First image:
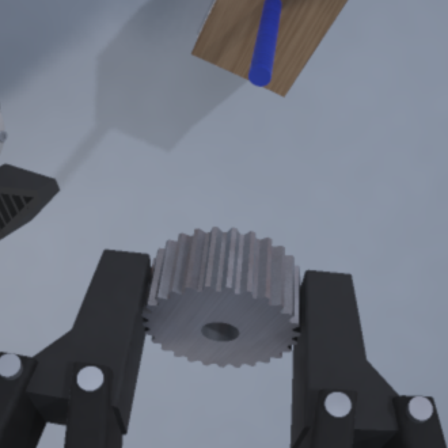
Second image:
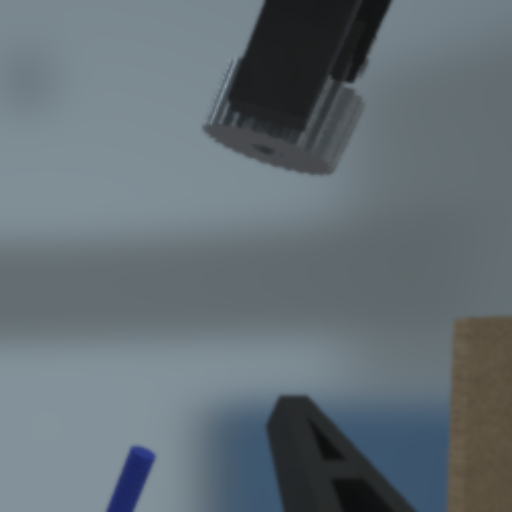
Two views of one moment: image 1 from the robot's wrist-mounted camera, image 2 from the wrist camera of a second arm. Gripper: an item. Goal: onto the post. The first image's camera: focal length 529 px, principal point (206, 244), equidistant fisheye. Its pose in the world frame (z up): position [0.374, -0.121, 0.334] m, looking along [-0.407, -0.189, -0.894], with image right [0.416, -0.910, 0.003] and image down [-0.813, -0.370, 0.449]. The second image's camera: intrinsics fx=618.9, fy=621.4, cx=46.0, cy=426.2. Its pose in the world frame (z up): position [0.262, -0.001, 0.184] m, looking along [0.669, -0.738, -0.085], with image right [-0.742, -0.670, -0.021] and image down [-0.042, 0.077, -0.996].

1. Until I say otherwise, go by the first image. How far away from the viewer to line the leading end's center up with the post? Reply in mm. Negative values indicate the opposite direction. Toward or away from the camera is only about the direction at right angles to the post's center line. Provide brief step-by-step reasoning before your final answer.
The first image: leading end at (226, 276), post at (259, 77)
The second image: leading end at (266, 150), post at (143, 452)
Let g be the gap along the axis, d the offset away from the first image's camera, and s the offset to the right in the first image
s ≈ 0.9 mm
In the first image it looks 42.6 mm out along the axis: 0.52 g + 0.85 d = 42.6
In the second image it looks 76.5 mm out along the axis: 0.94 g - 0.06 d + 0.34 s = 76.5
Solving: g = 81.1 mm, d = 0.5 mm
Final answer: -0.5
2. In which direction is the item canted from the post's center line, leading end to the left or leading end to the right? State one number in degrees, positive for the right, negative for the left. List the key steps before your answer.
Leading end at (226, 276)
10 mm back along its center line: (222, 315)
If it were straight, that would be at (218, 314)
The difference has a component of 3.3 px to the right
At about 4.88 px/mm, that's 3.3 / 4.88 = 0.7 mm
Its tail end leans asin(0.7 / 10) = 4° that way, so its leading end points to the left
Final answer: -4
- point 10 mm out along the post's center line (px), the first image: (256, 93)
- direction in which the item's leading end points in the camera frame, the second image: [-0.34, 0.89, 0.30]
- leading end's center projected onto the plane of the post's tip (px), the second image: (146, 452)
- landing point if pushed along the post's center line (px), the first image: (262, 78)
